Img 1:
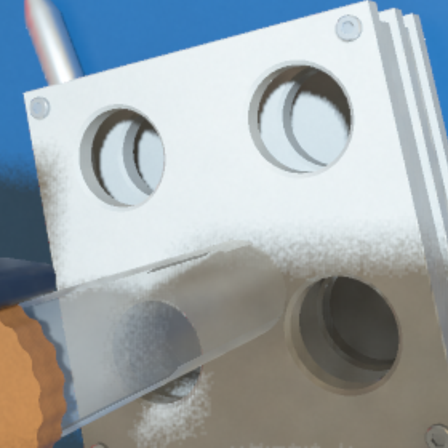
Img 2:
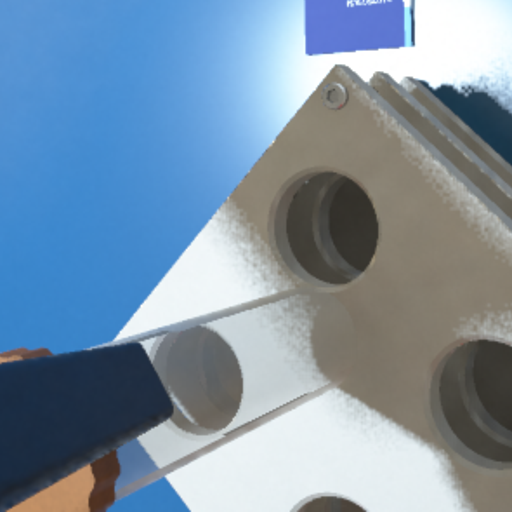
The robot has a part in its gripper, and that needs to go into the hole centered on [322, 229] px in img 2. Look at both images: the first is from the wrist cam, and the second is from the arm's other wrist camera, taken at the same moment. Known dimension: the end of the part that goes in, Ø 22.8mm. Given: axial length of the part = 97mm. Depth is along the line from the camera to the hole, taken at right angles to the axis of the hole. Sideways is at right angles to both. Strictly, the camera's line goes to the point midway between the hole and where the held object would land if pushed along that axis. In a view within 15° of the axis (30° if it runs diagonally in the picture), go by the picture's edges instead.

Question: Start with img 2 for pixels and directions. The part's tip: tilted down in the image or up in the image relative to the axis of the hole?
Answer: up
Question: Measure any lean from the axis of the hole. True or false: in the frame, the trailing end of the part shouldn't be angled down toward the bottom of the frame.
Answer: True
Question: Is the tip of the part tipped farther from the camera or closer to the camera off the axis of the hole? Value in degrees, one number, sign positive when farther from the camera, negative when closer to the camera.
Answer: 1
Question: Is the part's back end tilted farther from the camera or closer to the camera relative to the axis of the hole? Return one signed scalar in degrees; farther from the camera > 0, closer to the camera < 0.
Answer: -1
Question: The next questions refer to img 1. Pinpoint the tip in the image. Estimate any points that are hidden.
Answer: (242, 287)
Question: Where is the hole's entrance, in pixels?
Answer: (341, 333)
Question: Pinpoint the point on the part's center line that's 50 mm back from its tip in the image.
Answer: (130, 332)
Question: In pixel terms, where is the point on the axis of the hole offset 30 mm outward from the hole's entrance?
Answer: (296, 364)
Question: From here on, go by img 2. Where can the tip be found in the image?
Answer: (311, 338)
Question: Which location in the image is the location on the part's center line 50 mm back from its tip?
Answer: (189, 387)
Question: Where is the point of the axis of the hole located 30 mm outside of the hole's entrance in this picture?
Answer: (258, 237)
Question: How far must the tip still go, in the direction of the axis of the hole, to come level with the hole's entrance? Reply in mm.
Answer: 11.8 mm
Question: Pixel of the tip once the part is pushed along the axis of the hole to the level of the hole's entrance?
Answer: (334, 331)
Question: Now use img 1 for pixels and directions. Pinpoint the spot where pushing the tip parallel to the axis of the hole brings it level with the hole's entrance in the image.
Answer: (261, 279)
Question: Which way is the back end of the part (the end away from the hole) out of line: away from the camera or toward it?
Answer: Away from the camera
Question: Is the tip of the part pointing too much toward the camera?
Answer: Yes
